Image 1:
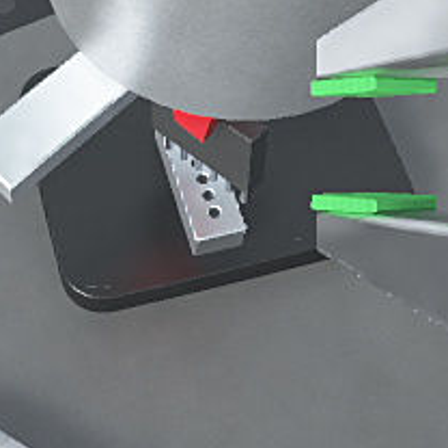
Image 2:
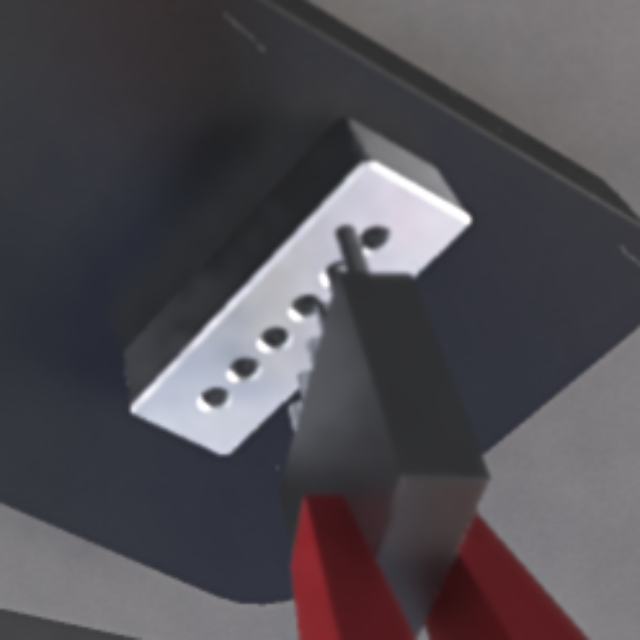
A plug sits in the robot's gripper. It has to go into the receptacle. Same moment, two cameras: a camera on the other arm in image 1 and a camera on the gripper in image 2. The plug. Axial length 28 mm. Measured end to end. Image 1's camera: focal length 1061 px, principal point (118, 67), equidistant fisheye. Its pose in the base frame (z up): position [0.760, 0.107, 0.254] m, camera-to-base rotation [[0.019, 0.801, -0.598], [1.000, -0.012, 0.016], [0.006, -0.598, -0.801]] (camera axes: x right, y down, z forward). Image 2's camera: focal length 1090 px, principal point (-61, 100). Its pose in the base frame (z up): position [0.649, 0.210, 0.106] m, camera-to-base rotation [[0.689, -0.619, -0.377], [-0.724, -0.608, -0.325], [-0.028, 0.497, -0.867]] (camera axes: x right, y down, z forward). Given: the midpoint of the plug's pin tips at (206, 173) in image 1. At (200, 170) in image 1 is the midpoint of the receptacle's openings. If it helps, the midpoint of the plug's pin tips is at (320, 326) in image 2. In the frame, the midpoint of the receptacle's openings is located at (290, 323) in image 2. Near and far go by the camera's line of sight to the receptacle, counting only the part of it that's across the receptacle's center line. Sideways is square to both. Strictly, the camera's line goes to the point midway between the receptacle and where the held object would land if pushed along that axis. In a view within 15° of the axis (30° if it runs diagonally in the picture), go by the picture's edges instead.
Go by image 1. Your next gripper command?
Swing the plug's back end 4 deg right and 6 deg closer to the camera, pivoting on its leading end. Turn it 32 deg clockwise, as seen from its back end. Shift the plug 1.7 mm left and 3.0 mm farther from the camera. Then slide it straight in.
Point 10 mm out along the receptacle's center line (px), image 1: (202, 149)
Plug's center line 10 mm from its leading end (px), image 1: (206, 148)
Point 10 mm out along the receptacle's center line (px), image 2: (317, 393)
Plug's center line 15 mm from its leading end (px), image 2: (356, 454)
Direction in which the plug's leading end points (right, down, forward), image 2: [0.07, -0.59, 0.80]
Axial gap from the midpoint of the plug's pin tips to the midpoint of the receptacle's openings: 3.9 mm
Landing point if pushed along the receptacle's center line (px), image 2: (310, 300)
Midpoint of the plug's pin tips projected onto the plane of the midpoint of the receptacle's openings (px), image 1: (205, 181)
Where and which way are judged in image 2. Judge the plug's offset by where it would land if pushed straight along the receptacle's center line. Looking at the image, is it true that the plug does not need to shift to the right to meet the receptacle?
Yes
